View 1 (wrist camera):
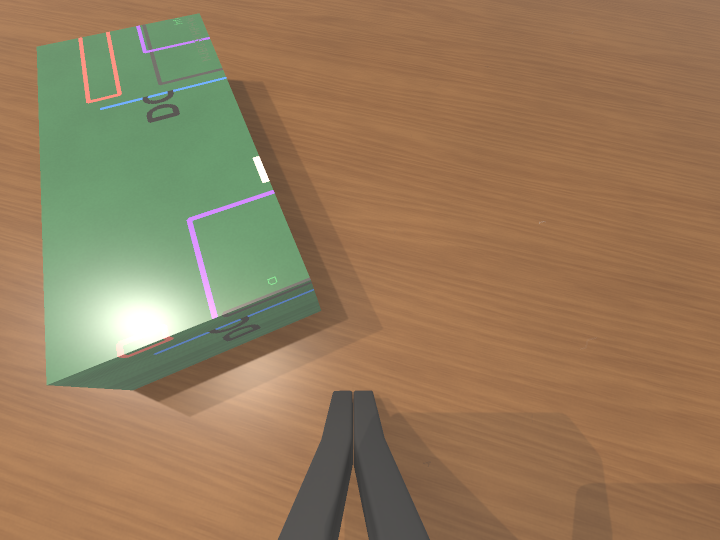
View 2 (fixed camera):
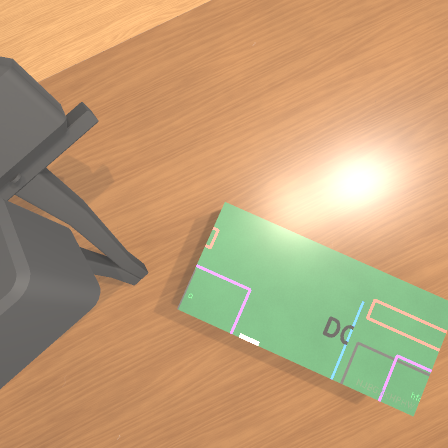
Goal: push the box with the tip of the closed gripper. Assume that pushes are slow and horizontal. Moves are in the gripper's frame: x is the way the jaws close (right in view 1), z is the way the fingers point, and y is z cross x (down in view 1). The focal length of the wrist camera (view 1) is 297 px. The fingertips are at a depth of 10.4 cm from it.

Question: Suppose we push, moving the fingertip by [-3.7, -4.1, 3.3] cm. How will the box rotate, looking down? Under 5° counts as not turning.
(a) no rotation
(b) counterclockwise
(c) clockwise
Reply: a

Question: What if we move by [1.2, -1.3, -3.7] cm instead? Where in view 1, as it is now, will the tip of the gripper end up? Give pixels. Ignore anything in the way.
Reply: [408, 470]
